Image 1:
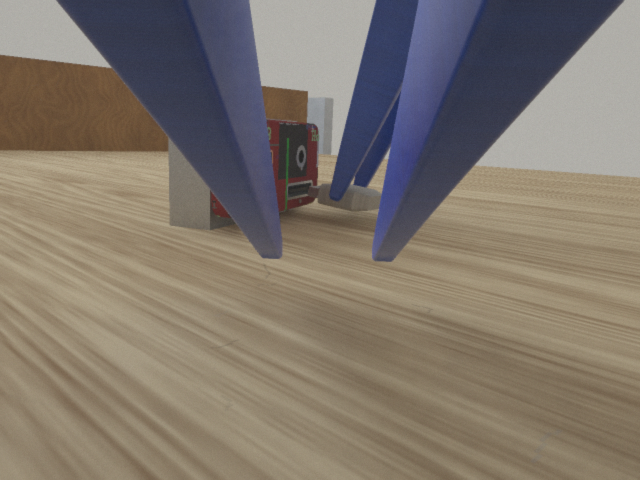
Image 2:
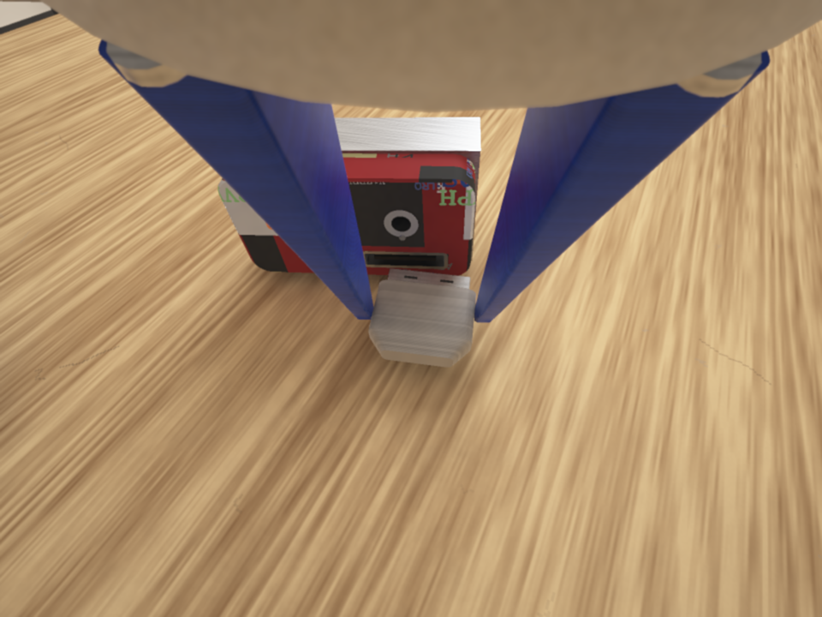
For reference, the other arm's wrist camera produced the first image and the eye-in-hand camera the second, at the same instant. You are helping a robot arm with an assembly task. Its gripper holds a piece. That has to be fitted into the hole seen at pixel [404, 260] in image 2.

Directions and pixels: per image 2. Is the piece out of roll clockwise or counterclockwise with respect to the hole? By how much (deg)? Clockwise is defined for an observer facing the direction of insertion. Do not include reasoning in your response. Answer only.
3 degrees clockwise

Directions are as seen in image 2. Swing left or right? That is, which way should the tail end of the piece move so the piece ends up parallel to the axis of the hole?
right

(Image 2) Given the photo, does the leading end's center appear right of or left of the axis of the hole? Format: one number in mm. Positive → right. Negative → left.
+9

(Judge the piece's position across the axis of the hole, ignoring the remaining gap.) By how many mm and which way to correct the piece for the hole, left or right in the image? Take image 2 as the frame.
9 mm left

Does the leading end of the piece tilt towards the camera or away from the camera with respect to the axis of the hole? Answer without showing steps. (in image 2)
towards

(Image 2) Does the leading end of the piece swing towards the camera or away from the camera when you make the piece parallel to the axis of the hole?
away
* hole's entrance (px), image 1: (300, 189)
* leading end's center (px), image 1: (320, 190)
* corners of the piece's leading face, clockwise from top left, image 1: (308, 185), (332, 185), (330, 194), (307, 195)
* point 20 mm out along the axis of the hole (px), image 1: (339, 192)
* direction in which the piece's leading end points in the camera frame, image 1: [-0.88, -0.24, 0.40]
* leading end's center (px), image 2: (429, 276)
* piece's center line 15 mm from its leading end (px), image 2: (423, 315)
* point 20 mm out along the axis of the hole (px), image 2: (398, 305)
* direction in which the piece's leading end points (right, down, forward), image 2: [0.14, -0.84, 0.52]
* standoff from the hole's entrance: 7 mm
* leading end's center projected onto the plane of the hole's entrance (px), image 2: (431, 261)
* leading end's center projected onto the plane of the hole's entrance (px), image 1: (307, 189)
